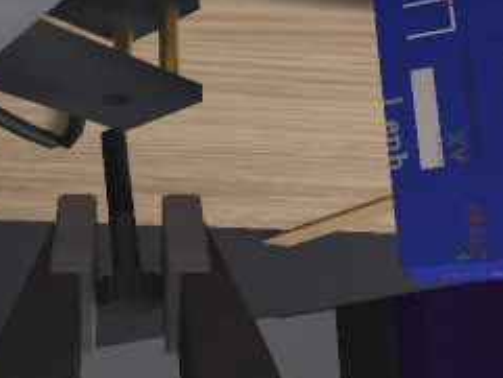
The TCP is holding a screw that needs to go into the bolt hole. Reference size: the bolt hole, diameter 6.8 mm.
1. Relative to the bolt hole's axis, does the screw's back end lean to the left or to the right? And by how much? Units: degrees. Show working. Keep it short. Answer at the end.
Tip at (113, 133)
30 mm back along its center line: (126, 259)
If it were straight, that would be at (112, 263)
The difference has a component of 13.5 px to the right
At about 4.65 px/mm, that's 13.5 / 4.65 = 2.9 mm
Its back end leans asin(2.9 / 30) = 6° that way, so its tip points to the left
=> Right, 6°
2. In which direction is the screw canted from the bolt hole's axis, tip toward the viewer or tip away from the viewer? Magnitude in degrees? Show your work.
If it were straight, the screw would be seen about 69° from end-on
It's seen about 64° from end-on
Its back end leans 69 - 64 = 5° toward the viewer, so its tip points away from the viewer
=> Away, 5°
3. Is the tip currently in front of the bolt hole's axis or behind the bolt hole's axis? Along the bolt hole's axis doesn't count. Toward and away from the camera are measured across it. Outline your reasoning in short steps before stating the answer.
Tip at (113, 133), bolt hole at (114, 100)
Gap along the axis ≈ 9.5 mm
Pushed straight in, it lands at (113, 95)
Its miss has a component of 4.6 px toward the viewer
Scale that way ≈ 1.7 px/mm
Offset = 4.6 / 1.7 = 2.7 mm
=> In front
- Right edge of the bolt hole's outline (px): (128, 100)
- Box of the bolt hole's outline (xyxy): [99, 94, 128, 105]
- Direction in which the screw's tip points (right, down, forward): [-0.10, -0.91, 0.39]
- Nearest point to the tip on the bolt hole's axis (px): (114, 137)
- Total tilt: 8°
